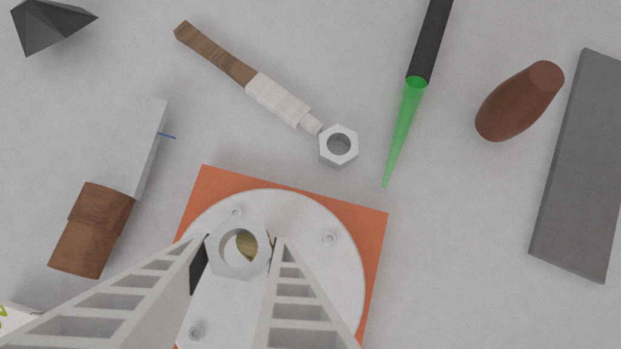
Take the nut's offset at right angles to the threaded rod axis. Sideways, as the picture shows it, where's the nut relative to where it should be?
Too far left
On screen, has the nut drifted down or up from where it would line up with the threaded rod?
Down
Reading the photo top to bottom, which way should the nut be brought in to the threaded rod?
Toward the top
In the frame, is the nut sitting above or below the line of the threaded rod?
Below
